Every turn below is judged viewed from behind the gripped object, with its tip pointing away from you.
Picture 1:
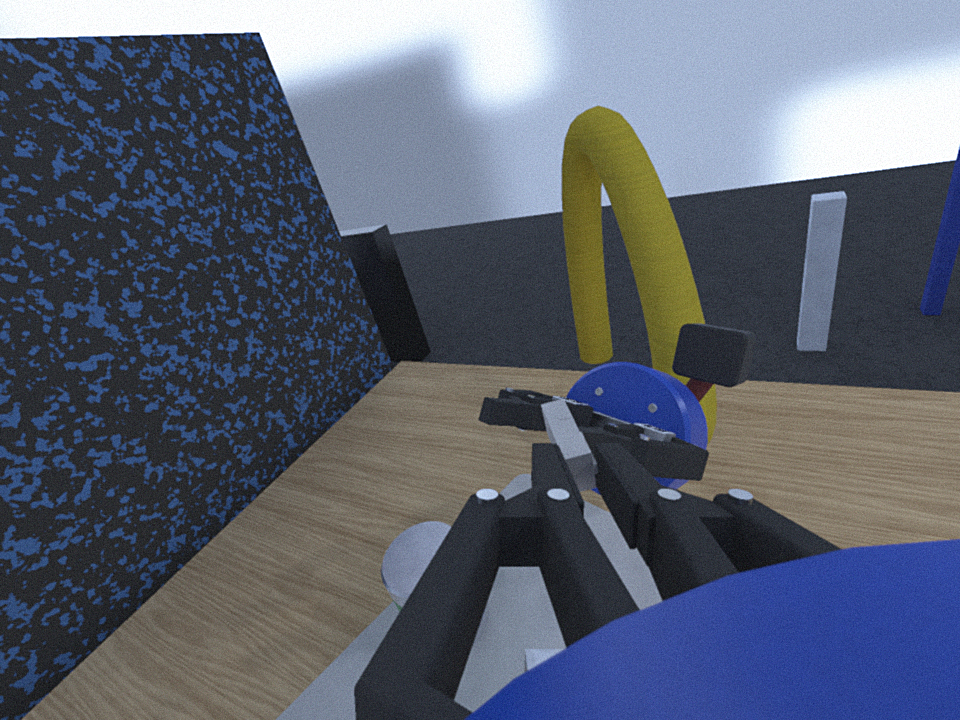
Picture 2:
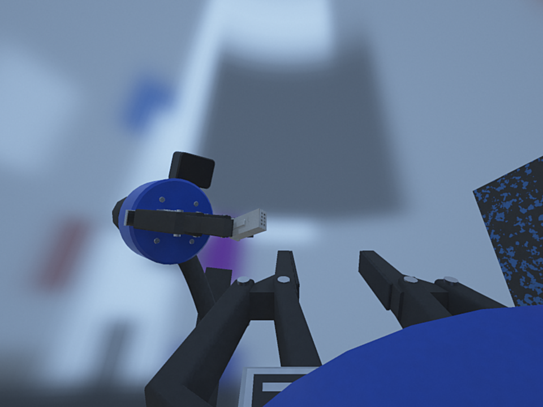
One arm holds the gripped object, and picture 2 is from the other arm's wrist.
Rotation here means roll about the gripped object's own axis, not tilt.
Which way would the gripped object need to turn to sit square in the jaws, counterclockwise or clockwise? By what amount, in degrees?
clockwise, 14°
